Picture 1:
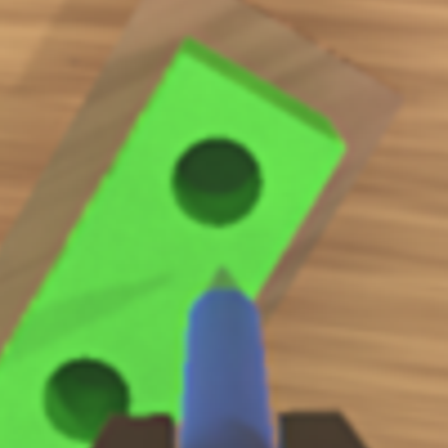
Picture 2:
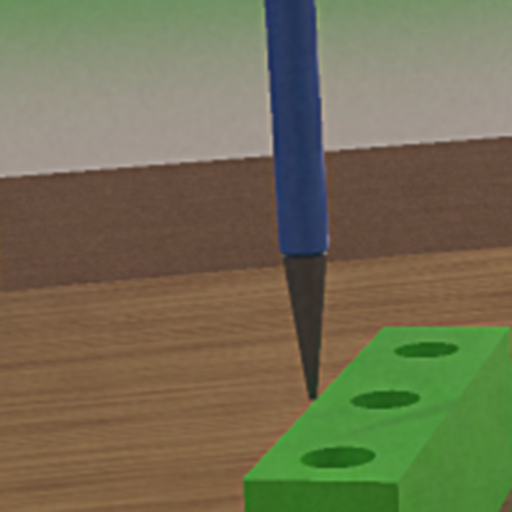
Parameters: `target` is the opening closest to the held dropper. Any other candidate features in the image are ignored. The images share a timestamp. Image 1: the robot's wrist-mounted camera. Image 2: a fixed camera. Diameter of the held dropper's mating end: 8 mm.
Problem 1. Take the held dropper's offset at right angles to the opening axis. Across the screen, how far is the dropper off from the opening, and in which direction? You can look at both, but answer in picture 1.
1 mm to the right
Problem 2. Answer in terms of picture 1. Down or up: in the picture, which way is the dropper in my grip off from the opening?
down
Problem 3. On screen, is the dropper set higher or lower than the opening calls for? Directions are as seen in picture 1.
lower
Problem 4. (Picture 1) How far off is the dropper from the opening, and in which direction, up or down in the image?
11 mm down
